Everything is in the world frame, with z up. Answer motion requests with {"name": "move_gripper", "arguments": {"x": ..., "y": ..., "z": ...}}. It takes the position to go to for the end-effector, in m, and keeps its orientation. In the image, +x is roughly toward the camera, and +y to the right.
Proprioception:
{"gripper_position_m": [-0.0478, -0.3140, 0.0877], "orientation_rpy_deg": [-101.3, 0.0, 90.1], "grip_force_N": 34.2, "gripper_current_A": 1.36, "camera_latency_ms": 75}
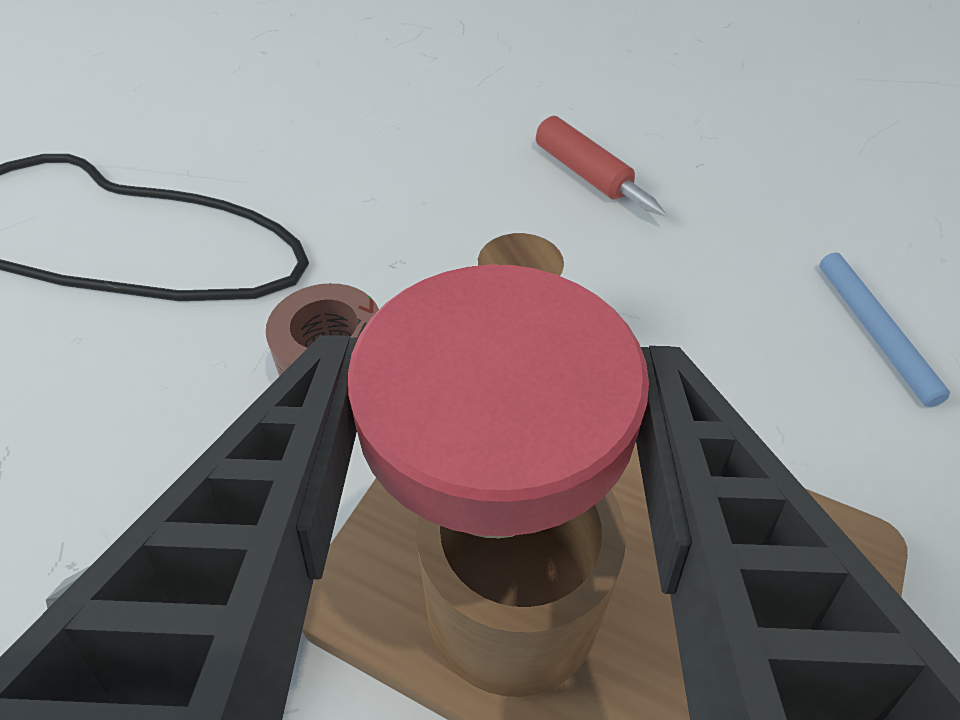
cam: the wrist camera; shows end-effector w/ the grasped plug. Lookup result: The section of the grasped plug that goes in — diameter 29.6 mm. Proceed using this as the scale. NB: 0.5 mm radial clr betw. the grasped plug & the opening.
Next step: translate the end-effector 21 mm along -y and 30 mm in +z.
{"name": "move_gripper", "arguments": {"x": -0.0478, "y": -0.3350, "z": 0.1177}}
